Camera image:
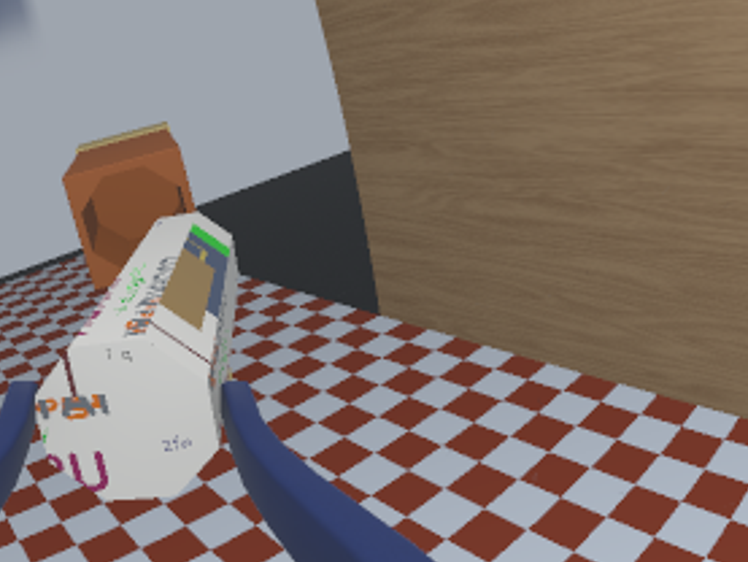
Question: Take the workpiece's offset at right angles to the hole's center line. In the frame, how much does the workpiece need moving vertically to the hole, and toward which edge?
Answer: 14 mm, toward the top edge
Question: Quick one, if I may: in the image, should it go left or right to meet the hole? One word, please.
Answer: left
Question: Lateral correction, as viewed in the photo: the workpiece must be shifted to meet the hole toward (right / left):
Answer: Left
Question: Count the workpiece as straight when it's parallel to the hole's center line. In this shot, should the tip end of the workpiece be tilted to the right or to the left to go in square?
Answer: It should be tilted to the left.
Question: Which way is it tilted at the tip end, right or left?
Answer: right
